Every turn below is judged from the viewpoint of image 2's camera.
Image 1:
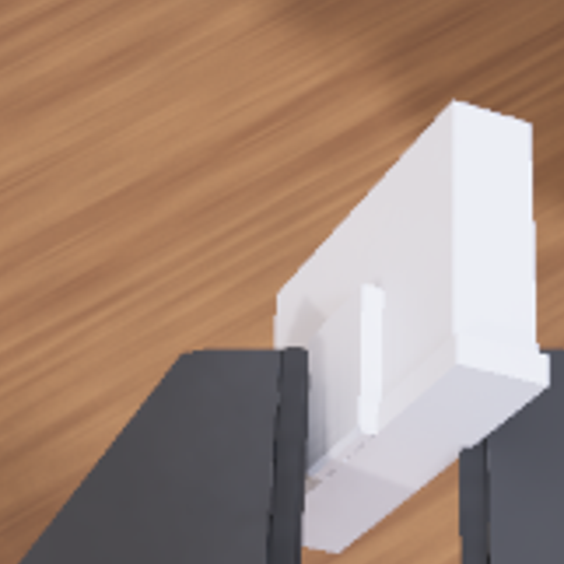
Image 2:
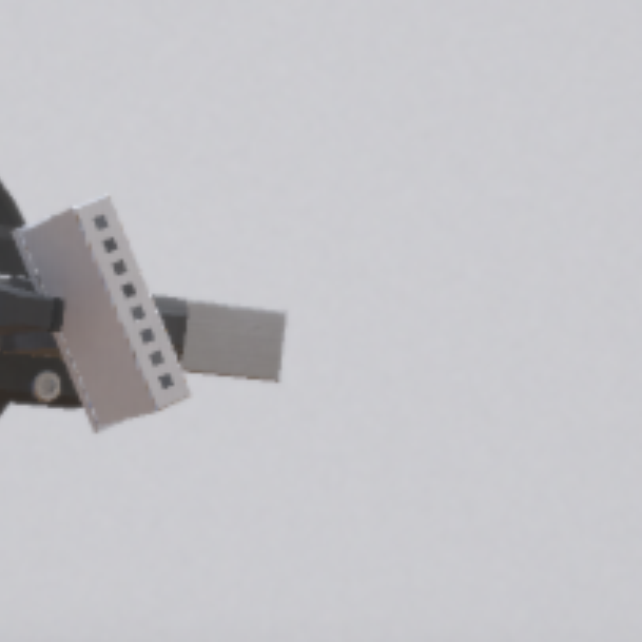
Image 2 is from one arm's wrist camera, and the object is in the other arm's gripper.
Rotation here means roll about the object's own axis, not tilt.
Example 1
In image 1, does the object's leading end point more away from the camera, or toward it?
Away

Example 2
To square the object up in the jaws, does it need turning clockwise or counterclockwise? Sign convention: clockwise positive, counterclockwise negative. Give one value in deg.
28

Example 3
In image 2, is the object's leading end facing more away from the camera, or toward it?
Toward
